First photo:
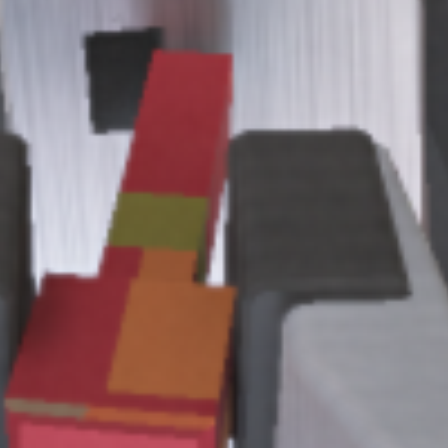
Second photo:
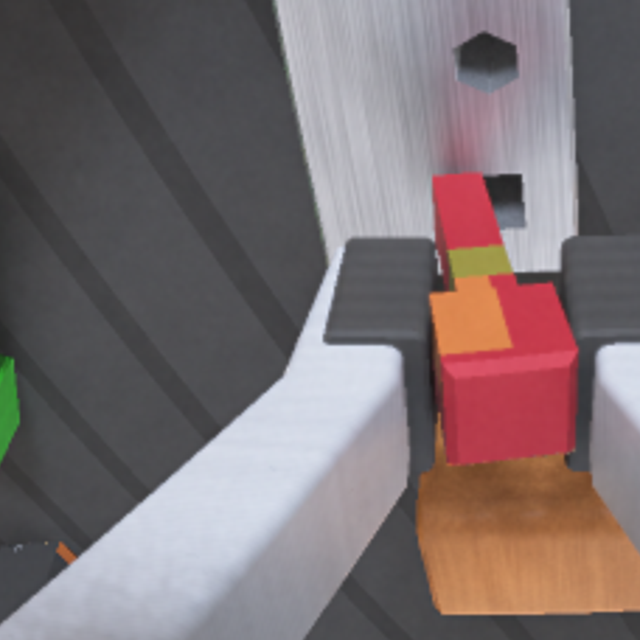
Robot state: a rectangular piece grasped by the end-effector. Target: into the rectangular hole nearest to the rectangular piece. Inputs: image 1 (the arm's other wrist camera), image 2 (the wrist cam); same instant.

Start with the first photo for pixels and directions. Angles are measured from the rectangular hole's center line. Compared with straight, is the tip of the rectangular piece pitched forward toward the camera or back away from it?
The tip is pitched forward toward the camera.
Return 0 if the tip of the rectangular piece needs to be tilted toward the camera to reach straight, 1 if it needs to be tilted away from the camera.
1
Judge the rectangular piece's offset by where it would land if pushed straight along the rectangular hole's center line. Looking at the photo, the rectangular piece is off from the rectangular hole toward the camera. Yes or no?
No
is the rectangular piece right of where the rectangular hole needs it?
yes
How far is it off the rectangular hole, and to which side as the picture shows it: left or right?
5.3 mm to the right
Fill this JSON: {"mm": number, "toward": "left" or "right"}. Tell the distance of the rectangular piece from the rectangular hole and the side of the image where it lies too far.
{"mm": 5.3, "toward": "right"}
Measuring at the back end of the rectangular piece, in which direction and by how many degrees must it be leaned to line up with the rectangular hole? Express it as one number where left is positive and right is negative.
-12°
